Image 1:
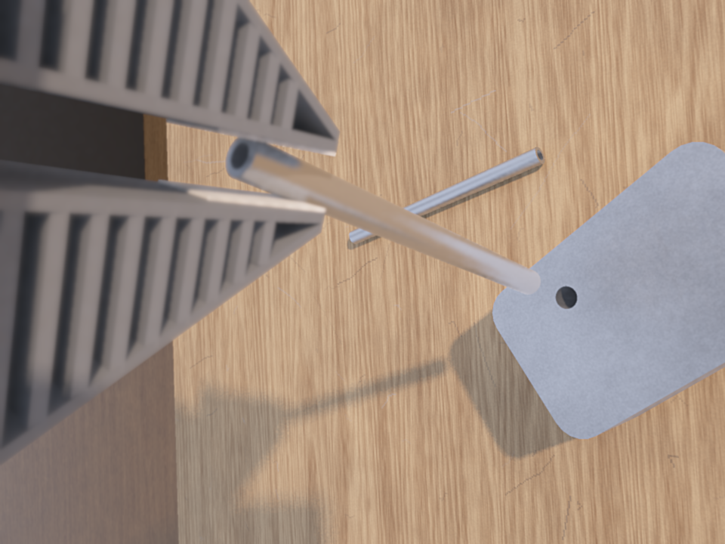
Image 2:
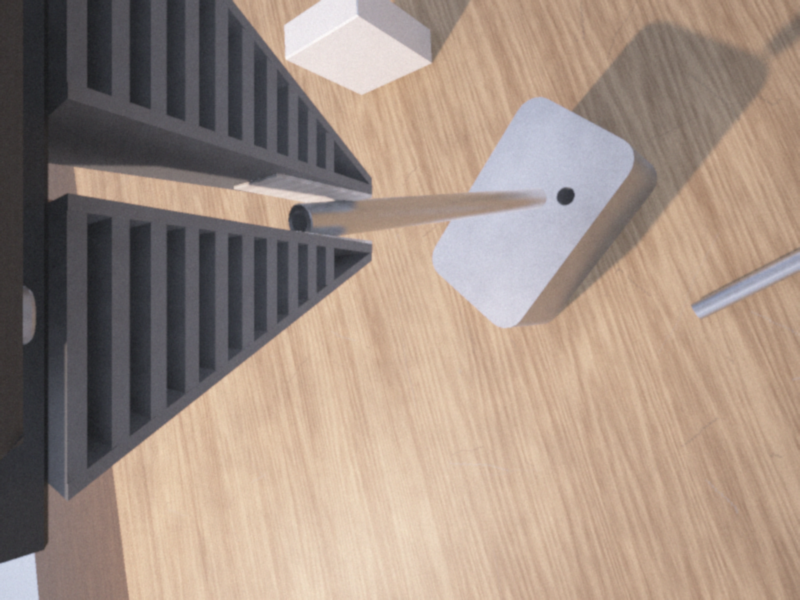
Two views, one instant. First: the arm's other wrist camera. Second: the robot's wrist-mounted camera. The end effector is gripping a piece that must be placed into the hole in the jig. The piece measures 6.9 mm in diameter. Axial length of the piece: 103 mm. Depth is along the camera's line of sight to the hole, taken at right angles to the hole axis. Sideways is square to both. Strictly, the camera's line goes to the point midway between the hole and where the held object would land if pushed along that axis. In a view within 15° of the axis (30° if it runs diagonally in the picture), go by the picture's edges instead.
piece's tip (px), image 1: (528, 282)
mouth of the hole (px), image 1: (566, 297)
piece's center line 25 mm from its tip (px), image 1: (486, 263)
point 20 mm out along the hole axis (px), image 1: (535, 299)
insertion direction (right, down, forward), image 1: [0.69, 0.01, 0.73]
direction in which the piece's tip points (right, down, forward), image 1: [0.63, 0.20, 0.76]
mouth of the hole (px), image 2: (565, 196)
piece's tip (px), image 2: (536, 198)
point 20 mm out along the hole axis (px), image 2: (544, 186)
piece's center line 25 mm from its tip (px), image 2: (502, 201)
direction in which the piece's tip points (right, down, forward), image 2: [0.63, -0.20, 0.75]
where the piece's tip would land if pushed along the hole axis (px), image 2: (565, 209)
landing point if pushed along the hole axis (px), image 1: (570, 281)
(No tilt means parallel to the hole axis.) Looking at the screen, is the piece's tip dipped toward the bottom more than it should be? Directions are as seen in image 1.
Yes
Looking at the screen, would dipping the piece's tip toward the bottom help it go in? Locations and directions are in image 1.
No
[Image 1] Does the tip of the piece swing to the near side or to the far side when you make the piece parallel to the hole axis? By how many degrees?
near side, 4°
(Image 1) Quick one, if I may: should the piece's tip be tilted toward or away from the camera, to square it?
Toward
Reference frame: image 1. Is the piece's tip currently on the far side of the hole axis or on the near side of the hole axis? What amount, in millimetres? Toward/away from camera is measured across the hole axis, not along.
near side, 1.5 mm
